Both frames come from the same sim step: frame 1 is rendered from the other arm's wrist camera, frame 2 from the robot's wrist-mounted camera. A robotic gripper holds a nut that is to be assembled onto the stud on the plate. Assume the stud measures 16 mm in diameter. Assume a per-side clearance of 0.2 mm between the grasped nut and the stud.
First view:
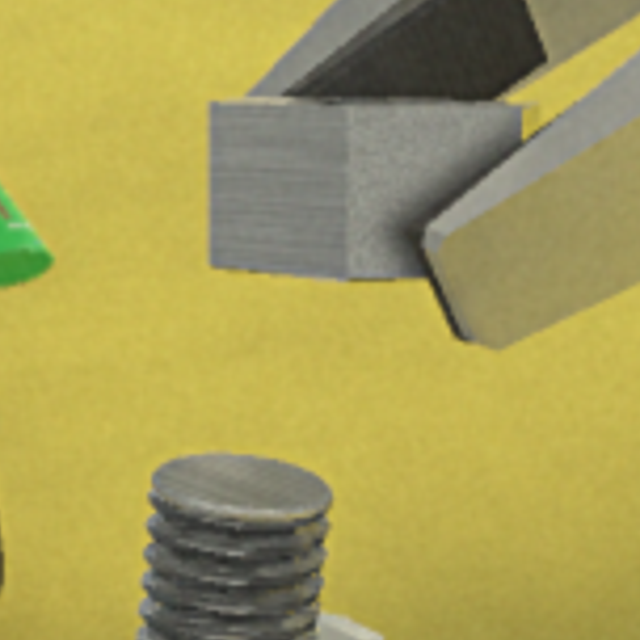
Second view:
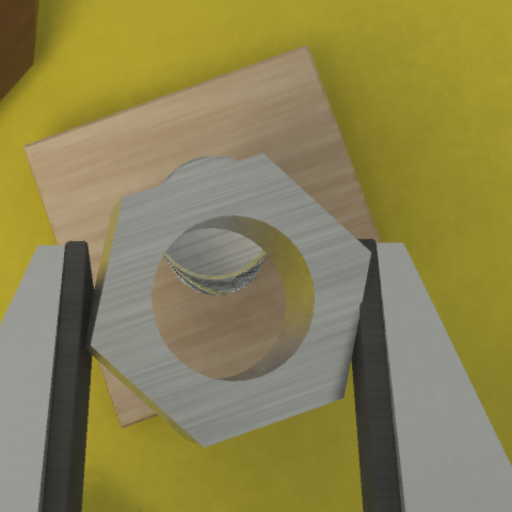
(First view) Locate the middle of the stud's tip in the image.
[242, 480]
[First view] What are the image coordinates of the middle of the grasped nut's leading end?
[377, 266]
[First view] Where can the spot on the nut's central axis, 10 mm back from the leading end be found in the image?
[378, 146]
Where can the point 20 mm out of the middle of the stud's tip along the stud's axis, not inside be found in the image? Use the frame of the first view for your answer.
[265, 249]
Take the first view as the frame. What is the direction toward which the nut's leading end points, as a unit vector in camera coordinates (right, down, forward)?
[-0.02, 0.98, 0.22]
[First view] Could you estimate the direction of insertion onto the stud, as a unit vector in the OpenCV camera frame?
[-0.12, 0.93, 0.34]
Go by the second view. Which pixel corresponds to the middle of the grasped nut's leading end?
[212, 303]
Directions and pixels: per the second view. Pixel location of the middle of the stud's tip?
[213, 216]
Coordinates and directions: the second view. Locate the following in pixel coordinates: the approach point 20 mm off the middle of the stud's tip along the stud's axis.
[211, 200]
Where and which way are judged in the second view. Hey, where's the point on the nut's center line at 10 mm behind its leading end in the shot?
[227, 299]
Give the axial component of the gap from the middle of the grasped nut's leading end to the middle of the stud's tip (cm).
1.83
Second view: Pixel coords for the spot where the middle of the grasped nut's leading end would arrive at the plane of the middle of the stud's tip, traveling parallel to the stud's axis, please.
[213, 307]
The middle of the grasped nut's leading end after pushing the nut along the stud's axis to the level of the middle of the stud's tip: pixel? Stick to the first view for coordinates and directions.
[353, 471]
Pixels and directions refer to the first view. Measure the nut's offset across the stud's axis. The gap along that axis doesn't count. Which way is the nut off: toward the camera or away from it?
Away from the camera, 5.9 mm.
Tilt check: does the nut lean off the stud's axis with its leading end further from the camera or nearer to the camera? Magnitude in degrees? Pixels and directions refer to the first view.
8° nearer
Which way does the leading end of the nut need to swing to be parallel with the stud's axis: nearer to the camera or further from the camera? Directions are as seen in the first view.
further
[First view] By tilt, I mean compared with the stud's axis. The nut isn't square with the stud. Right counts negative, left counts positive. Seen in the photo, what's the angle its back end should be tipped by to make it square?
-6°
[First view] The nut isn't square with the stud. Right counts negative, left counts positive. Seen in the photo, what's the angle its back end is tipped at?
6°
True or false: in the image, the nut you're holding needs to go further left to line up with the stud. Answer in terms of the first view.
True
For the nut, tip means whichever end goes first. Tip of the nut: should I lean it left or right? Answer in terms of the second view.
Right.
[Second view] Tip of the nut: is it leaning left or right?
Left.
